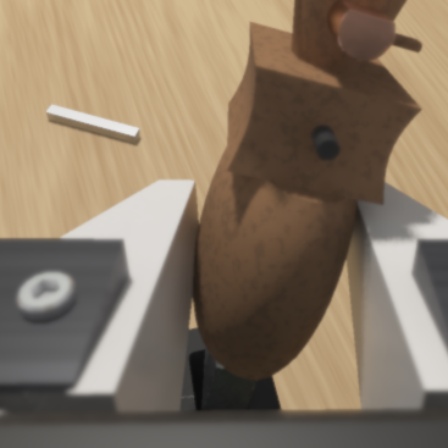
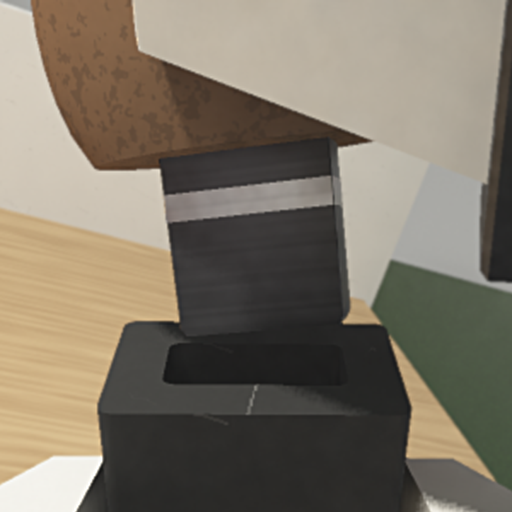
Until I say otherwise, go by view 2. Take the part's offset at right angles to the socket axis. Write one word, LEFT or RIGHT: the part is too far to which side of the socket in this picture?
RIGHT
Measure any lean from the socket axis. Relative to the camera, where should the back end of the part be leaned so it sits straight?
Toward the camera
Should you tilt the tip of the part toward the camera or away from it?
away
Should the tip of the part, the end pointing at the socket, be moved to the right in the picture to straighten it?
No
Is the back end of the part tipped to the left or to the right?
left
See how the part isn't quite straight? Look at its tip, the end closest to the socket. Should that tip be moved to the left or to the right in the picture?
Left
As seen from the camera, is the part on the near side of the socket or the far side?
far
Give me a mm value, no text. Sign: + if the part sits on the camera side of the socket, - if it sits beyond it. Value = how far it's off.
-1
